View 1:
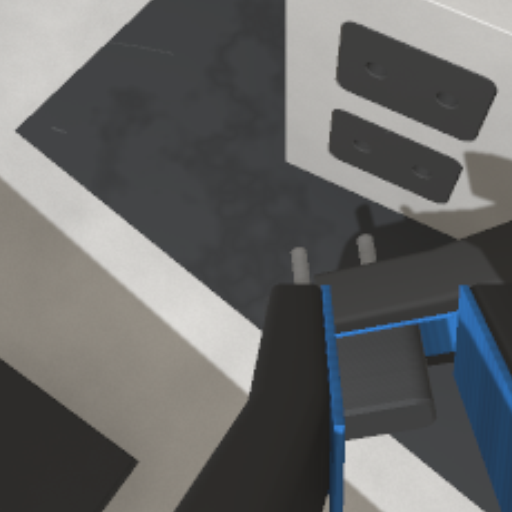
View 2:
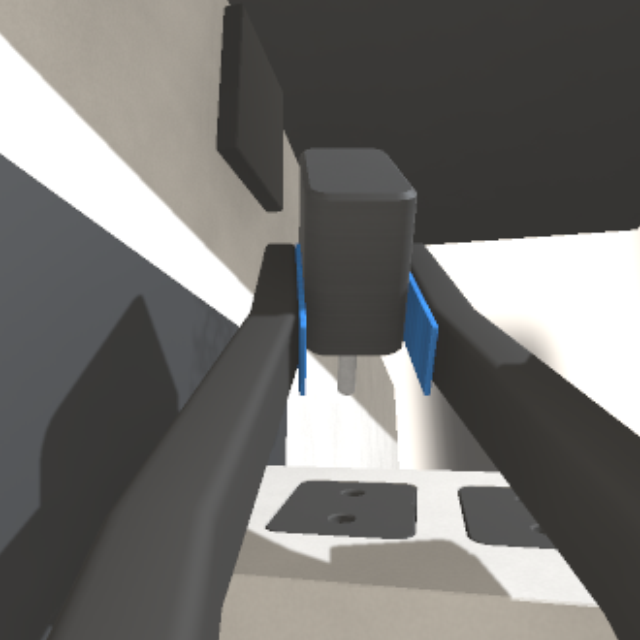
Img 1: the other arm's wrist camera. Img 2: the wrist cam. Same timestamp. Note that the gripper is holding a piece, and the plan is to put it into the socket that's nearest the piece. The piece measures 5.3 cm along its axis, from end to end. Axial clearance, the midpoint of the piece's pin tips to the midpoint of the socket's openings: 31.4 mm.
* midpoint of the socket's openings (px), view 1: [391, 159]
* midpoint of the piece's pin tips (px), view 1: [331, 243]
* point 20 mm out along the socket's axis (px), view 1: [362, 216]
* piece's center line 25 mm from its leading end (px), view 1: [343, 324]
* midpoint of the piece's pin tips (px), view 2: [341, 366]
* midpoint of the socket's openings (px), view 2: [347, 504]
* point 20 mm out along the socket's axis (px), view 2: [342, 415]
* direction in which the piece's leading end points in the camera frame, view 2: [0.00, 0.93, 0.36]
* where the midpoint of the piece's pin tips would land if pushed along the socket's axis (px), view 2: [349, 498]
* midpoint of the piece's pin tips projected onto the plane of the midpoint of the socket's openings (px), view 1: [377, 153]

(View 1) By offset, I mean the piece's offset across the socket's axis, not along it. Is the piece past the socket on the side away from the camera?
Yes

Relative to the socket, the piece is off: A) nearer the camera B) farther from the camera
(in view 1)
B

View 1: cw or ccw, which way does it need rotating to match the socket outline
cw

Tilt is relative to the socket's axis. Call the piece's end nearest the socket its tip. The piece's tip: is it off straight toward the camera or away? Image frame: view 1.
Away, by 15°.

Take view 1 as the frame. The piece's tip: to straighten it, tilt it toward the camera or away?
Toward, by 15°.

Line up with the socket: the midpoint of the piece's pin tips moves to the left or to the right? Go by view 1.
right

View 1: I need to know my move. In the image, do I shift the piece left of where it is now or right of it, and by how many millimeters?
Right of it, 4.4 mm
